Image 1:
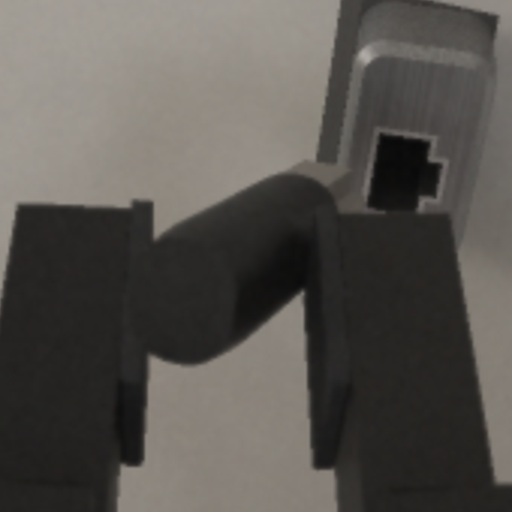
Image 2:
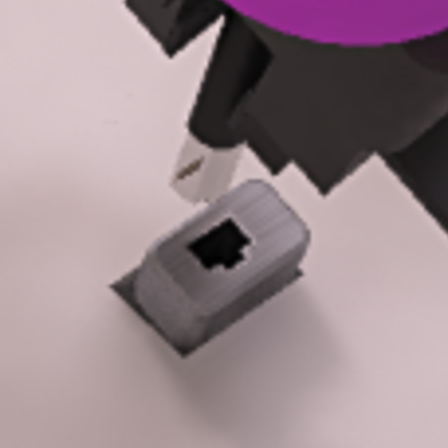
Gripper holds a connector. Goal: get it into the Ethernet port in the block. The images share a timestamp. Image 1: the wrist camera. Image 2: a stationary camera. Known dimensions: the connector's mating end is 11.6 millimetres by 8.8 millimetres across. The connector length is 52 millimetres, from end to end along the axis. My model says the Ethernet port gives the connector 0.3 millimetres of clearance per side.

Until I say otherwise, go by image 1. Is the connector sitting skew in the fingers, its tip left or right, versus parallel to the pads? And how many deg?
right, 20.2°

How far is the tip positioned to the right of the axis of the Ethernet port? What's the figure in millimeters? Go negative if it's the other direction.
-9

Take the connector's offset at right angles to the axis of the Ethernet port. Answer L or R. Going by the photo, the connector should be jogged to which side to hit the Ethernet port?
R

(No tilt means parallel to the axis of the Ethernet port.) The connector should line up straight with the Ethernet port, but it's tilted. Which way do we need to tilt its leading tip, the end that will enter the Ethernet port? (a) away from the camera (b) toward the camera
b

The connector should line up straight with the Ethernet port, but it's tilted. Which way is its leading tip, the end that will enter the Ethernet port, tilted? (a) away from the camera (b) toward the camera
a

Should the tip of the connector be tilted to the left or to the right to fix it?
The tip should be tilted to the left.

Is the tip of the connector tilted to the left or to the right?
The tip is tilted to the right.
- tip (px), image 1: [323, 206]
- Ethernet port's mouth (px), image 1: [398, 174]
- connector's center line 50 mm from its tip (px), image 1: [189, 296]
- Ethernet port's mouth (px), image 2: [219, 244]
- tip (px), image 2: [198, 186]
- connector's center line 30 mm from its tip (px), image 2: [239, 73]
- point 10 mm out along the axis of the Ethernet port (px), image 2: [229, 220]
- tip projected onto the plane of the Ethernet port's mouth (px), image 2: [187, 212]
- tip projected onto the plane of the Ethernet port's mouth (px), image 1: [330, 168]
